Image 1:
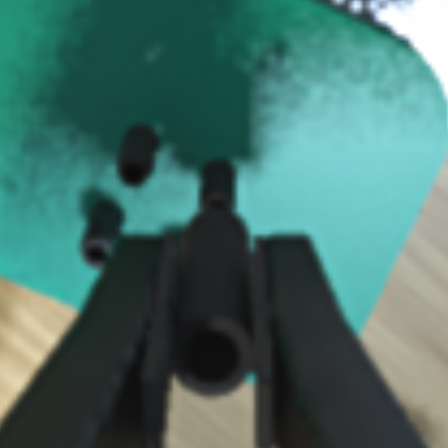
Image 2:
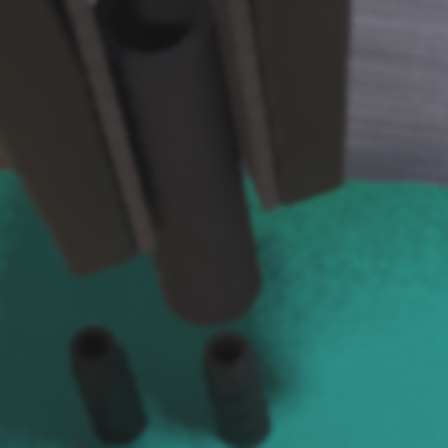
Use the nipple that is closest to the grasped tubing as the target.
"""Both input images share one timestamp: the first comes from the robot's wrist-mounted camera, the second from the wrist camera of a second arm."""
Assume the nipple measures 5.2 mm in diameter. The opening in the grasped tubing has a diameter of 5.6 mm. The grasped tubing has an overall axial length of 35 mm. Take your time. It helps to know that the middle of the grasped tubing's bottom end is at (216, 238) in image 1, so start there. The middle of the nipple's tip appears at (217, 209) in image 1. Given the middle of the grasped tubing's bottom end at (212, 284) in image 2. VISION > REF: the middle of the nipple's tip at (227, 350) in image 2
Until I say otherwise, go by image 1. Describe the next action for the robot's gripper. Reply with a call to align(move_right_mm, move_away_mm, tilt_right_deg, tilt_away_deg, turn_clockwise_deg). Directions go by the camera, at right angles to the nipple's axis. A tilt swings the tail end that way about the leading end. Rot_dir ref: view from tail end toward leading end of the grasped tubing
align(0.0, 0.0, 0, 0, 0)
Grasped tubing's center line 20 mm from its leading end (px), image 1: (213, 298)
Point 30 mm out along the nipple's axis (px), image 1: (214, 293)
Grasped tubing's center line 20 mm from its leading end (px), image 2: (180, 148)
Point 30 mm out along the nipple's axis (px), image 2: (183, 160)
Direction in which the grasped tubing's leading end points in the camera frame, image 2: [0.02, 0.39, 0.92]
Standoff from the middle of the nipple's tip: 11.6 mm
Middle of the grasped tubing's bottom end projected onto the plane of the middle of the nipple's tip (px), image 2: (227, 350)
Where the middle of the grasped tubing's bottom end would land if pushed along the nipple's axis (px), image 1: (217, 209)
